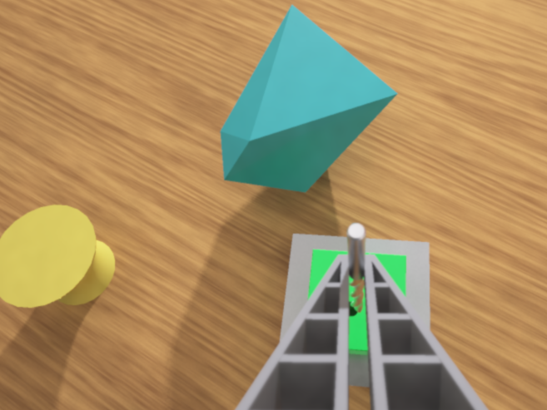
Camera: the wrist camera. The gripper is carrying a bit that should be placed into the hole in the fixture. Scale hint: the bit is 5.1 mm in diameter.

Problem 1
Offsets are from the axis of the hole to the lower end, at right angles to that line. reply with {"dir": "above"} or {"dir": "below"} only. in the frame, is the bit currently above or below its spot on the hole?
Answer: {"dir": "below"}
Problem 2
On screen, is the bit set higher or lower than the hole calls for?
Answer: lower
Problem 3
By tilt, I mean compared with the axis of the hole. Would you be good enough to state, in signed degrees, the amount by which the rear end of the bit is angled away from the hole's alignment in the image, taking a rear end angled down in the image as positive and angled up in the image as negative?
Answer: -5°
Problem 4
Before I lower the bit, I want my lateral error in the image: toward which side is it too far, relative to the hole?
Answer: The right.
